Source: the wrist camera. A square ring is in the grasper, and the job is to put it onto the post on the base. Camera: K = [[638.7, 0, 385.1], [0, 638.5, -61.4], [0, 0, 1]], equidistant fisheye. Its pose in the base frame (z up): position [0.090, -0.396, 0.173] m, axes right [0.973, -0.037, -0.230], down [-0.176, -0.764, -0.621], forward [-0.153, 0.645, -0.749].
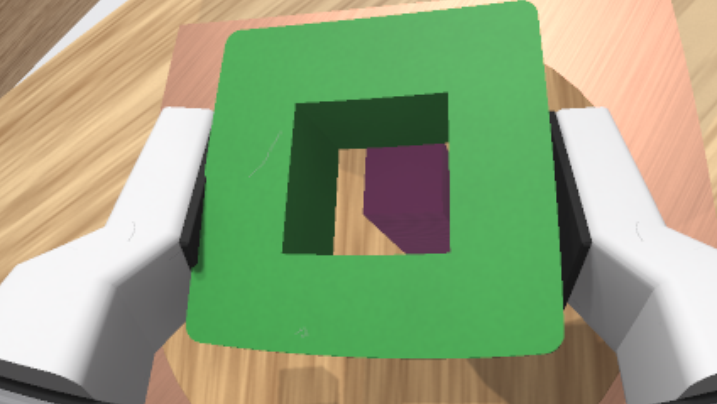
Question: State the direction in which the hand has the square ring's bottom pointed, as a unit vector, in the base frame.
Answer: [0.02, 0.03, -1.00]
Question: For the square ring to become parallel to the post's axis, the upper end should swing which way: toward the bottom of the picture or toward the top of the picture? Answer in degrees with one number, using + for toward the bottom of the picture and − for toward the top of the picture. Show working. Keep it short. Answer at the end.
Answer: Bottom at (401, 209)
10 mm back along its center line: (383, 191)
If it were straight, that would be at (384, 189)
The difference has a component of 2.0 px toward the bottom of the picture
At about 7.63 px/mm, that's 2.0 / 7.63 = 0.3 mm
Its upper end leans asin(0.3 / 10) = 2° that way, so its bottom points toward the top of the picture
Answer: -2
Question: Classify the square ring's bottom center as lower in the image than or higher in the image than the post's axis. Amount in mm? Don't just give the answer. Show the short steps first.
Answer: Bottom at (401, 209), post at (403, 175)
Gap along the axis ≈ 1.0 mm
Pushed straight on, it lands at (402, 211)
Its miss has a component of 35.7 px toward the bottom of the picture
Scale that way ≈ 6.72 px/mm
Offset = 35.7 / 6.72 = 5.3 mm
Answer: Lower, 5.3 mm
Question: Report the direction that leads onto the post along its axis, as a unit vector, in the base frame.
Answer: [0.00, 0.00, -1.00]
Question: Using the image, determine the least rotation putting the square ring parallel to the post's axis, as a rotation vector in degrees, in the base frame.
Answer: [-1, 1, 0]
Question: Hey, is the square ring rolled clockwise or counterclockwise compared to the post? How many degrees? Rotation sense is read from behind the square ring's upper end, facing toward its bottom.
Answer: 0°
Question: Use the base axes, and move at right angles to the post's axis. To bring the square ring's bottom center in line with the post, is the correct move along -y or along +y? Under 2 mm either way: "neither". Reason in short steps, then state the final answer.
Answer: Move right ≈ 0.1 mm, along [1.00, -0.04, 0.00]
Move toward the bottom of the picture ≈ -5.3 mm, along [-0.04, -1.00, 0.00]
y: 0.1 × -0.04 + -5.3 × -1.0 = 5.3 mm
Answer: +y
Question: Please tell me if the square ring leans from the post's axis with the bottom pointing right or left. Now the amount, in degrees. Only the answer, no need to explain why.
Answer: Right, 1°
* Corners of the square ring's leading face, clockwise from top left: (276, 84), (542, 61), (563, 352), (250, 349)
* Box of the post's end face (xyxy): [362, 136, 442, 214]
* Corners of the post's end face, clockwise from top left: (366, 141), (442, 136), (442, 211), (362, 214)
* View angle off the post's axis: 22°
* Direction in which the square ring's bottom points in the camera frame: [0.25, 0.60, 0.76]
